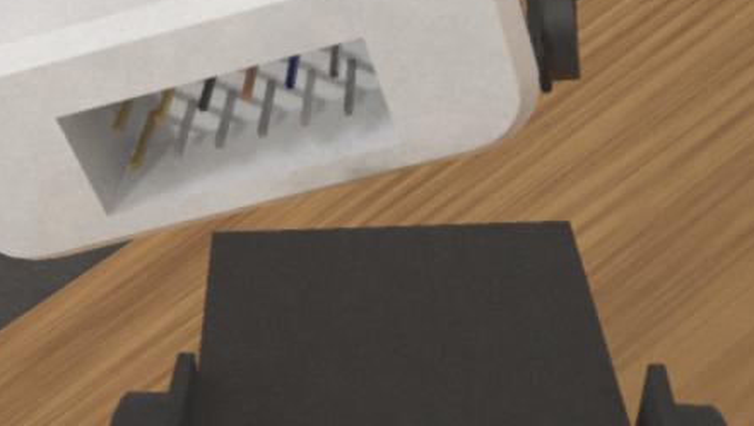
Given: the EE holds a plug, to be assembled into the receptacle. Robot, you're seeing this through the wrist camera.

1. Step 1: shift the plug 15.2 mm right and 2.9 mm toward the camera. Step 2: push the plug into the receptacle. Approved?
Not yet. That move goes the wrong way. Tilt the plug's rear end 5° left and 4° toward the camera, pivoting on its leading end. Roll it 18° counterclockwise, as seen from its rear end. Move the plug 15.2 mm left and 2.9 mm toward the camera. Then slide it straight in.

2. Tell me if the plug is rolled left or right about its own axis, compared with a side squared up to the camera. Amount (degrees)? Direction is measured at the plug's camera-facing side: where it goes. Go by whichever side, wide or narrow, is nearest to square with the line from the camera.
Right, 5°

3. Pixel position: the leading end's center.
[391, 272]

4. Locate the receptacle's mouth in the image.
[229, 130]

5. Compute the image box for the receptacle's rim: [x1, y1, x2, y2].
[55, 37, 400, 216]

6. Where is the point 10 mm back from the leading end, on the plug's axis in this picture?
[400, 374]

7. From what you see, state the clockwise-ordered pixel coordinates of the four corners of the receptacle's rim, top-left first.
[55, 117], [363, 37], [400, 143], [107, 216]

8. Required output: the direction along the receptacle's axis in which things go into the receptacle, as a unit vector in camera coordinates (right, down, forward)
[-0.02, -0.45, 0.89]

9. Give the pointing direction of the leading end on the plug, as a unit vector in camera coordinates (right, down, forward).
[-0.09, -0.52, 0.85]

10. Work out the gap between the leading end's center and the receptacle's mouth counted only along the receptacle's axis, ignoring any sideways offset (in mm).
13.3 mm

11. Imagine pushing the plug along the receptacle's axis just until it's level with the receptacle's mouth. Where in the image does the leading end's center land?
[392, 174]

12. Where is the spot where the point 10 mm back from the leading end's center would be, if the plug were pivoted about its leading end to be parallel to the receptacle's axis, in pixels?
[391, 366]

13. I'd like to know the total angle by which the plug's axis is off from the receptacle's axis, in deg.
6°
